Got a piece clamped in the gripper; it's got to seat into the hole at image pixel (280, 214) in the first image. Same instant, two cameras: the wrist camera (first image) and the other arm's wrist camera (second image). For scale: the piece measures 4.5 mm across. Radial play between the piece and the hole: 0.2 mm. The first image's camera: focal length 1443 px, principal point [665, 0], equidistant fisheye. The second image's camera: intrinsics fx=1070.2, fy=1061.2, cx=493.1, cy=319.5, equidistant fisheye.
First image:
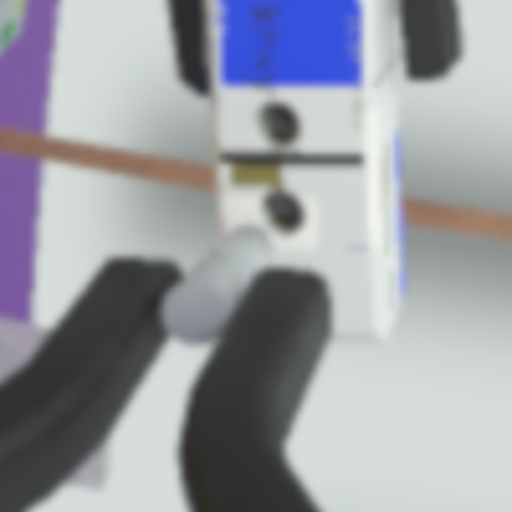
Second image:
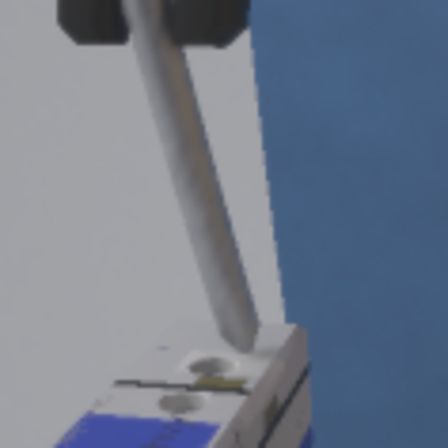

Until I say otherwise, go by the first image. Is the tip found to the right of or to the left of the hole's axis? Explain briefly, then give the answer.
Tip at [252, 243], hole at [280, 214]
Gap along the axis ≈ 0.9 mm
Pushed straight in, it lands at [254, 240]
Its miss has a component of 28.1 px left
Scale that way ≈ 9.67 px/mm
Offset = 28.1 / 9.67 = 2.9 mm
Answer: Left
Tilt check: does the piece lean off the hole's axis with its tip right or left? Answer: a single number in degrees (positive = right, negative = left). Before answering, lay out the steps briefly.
Tip at [252, 243]
30 mm back along its center line: [218, 284]
If it were straight, that would be at [171, 357]
The difference has a component of 51.1 px right
At about 11.92 px/mm, that's 51.1 / 11.92 = 4.3 mm
Its back end leans asin(4.3 / 30) = 8° that way, so its tip points left
Answer: -8
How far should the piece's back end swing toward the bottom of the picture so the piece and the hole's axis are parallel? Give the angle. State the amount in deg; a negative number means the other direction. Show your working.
Tip at [252, 243]
30 mm back along its center line: [218, 284]
If it were straight, that would be at [171, 357]
The difference has a component of 70.6 px toward the top of the picture
At about 11.74 px/mm, that's 70.6 / 11.74 = 6.0 mm
Its back end leans asin(6.0 / 30) = 12° that way, so its tip points toward the bottom of the picture
Answer: 12
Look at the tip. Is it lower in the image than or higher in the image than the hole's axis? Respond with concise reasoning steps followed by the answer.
Tip at [252, 243], hole at [280, 214]
Gap along the axis ≈ 0.9 mm
Pushed straight in, it lands at [254, 240]
Its miss has a component of 26.9 px toward the bottom of the picture
Scale that way ≈ 9.58 px/mm
Offset = 26.9 / 9.58 = 2.8 mm
Answer: Lower
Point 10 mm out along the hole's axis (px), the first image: [258, 245]
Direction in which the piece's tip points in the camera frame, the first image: [-0.19, 0.06, 0.98]
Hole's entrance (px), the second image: [212, 365]
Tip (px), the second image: [246, 349]
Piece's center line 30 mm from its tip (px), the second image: [169, 88]
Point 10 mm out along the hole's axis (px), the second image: [205, 276]
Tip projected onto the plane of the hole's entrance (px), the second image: [246, 356]
